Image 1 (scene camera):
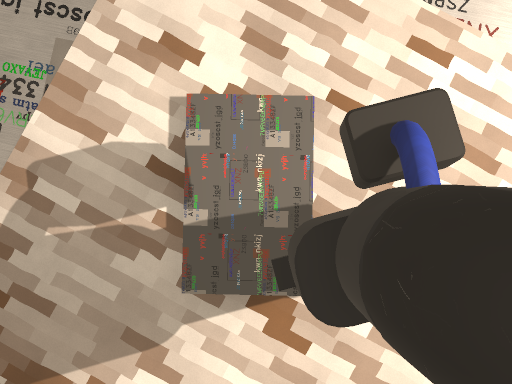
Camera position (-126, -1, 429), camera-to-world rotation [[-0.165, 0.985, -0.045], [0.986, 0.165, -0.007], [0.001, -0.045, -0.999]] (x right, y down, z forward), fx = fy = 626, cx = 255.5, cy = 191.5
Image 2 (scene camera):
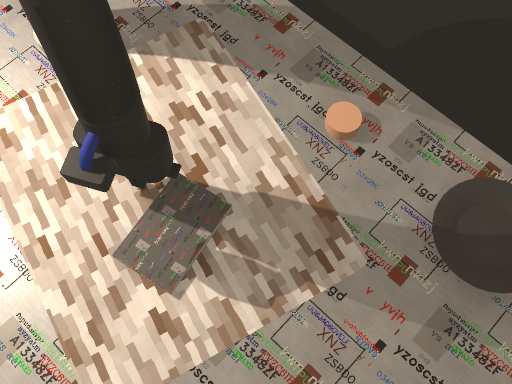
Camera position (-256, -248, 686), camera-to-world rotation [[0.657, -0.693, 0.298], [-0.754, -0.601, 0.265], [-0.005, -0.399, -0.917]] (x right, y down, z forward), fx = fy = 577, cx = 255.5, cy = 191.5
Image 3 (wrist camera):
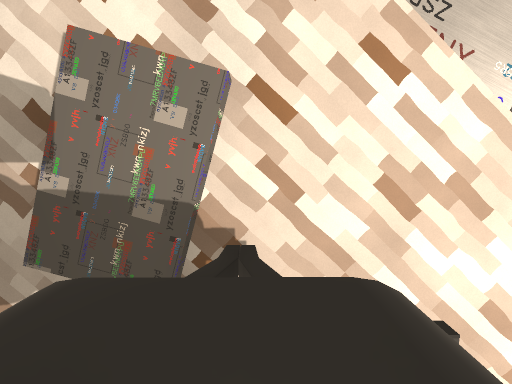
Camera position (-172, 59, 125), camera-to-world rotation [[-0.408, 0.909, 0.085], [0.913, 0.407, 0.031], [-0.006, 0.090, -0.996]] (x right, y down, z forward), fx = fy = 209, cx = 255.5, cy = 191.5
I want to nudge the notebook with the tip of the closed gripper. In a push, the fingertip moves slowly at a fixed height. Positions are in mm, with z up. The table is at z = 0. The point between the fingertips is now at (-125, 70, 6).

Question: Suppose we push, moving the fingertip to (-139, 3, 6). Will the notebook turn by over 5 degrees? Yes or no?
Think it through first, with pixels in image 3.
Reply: The push goes from (240, 254) to (145, 187).
In image 3, it goes mostly left.
The center of mass is at (127, 172).
The push's line passes through the center of mass.
Pushing left, through the center of mass, slides it with almost no turn.
Answer: No
